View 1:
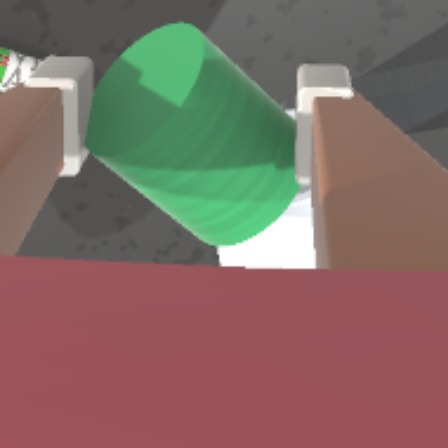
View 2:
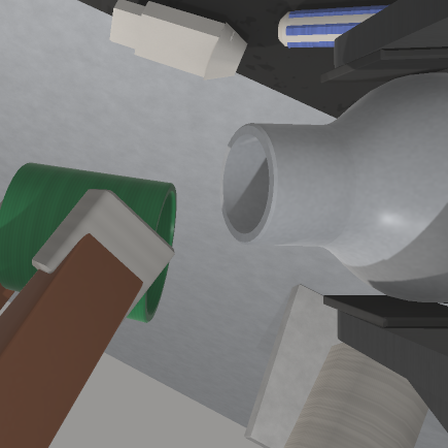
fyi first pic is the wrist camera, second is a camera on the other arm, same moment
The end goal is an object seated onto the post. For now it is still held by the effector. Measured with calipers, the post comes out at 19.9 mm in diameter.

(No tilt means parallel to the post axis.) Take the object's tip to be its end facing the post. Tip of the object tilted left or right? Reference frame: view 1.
Right

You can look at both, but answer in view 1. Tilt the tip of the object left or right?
Left

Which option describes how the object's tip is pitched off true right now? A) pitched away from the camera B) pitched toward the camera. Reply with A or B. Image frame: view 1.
B

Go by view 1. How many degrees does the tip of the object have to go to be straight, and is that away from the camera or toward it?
16.4°, away from the camera

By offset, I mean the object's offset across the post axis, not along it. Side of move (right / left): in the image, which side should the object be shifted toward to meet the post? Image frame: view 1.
Right

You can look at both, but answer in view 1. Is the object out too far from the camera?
No

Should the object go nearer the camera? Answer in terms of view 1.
No

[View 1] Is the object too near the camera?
Yes
